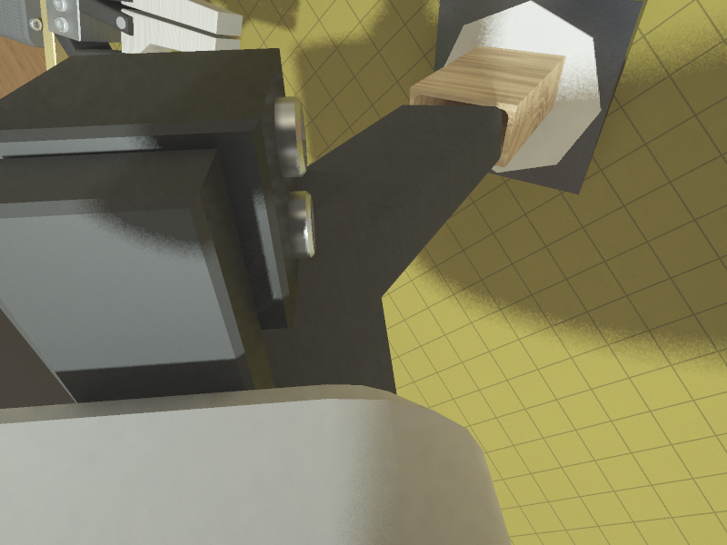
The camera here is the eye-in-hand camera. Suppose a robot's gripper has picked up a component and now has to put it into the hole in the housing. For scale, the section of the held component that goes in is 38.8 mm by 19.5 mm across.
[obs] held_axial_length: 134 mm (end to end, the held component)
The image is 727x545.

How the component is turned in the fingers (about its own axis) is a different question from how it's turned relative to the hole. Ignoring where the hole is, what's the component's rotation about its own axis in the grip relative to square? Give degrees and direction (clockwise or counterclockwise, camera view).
9° counterclockwise

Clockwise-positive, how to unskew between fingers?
+9°

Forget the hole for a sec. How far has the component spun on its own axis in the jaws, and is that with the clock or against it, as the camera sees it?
9 degrees against the clock

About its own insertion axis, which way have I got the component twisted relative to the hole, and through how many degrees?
Counterclockwise, through 9 degrees.

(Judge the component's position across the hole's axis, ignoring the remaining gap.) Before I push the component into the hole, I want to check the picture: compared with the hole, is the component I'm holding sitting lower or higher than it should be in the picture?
higher

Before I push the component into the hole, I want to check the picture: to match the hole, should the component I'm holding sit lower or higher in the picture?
lower

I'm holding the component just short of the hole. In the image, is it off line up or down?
up

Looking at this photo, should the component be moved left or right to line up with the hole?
It should be moved left.

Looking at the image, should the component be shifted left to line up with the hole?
Yes

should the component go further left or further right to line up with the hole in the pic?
further left
